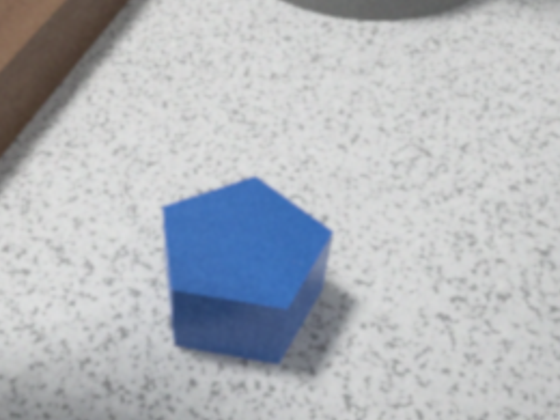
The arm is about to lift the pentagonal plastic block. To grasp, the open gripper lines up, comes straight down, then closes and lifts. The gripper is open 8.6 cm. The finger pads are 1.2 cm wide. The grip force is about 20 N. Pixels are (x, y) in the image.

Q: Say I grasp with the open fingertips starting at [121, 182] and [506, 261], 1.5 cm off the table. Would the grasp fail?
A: Yes
